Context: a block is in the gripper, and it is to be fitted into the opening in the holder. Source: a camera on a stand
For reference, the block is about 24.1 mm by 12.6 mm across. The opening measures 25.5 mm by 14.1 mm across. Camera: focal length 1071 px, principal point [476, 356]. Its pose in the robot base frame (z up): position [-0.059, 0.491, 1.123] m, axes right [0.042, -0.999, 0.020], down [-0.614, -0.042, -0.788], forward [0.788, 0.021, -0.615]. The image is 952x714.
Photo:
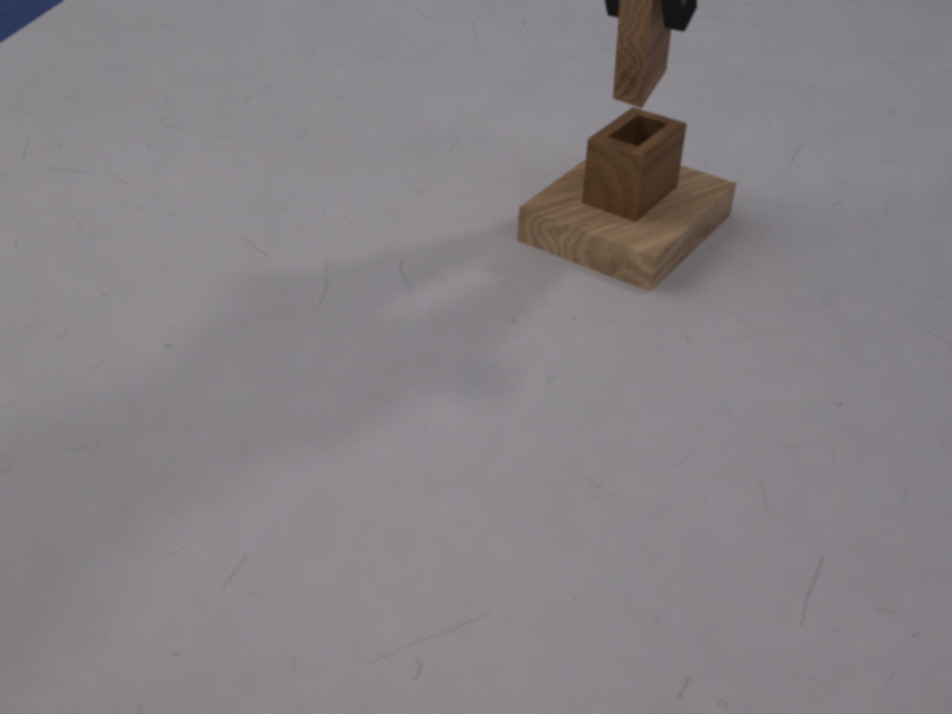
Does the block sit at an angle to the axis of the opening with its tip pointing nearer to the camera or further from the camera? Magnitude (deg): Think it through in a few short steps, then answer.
If it were straight, the block would be seen about 67° from end-on
It's seen about 47° from end-on
Its top leans 67 - 47 = 20° nearer to the camera, so its tip points further from the camera
=> further, 20 degrees
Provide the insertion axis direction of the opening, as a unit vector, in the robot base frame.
[0.00, 0.00, -1.00]
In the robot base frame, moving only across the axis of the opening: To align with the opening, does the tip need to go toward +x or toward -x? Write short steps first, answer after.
Move to the right ≈ 1.5 mm, along [-0.13, -0.99, 0.00]
Move further from the camera ≈ -9.8 mm, along [0.99, -0.13, 0.00]
x: 1.5 × -0.13 + -9.8 × 0.99 = -9.9 mm
=> -x
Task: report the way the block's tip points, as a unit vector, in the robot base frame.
[0.33, -0.06, -0.94]
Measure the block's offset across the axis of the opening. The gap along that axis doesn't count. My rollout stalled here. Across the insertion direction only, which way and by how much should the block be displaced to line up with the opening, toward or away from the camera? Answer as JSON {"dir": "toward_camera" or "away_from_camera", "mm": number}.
{"dir": "toward_camera", "mm": 9.8}
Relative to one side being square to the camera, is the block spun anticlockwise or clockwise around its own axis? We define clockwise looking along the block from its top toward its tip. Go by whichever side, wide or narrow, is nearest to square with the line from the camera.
clockwise
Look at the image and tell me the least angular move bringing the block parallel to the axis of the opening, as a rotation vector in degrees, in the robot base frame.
[4, 19, 0]
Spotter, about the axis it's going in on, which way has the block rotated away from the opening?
Counterclockwise
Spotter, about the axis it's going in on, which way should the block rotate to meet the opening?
Clockwise
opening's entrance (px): [638, 130]
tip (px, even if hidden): [639, 85]
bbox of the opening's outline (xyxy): [607, 114, 668, 146]
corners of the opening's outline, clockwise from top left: [607, 136], [637, 114], [668, 123], [638, 146]
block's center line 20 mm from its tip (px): [643, 46]
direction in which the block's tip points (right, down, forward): [0.06, 0.55, 0.84]
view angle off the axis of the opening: 65 degrees
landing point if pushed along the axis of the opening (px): [635, 119]
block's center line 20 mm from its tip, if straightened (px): [645, 37]
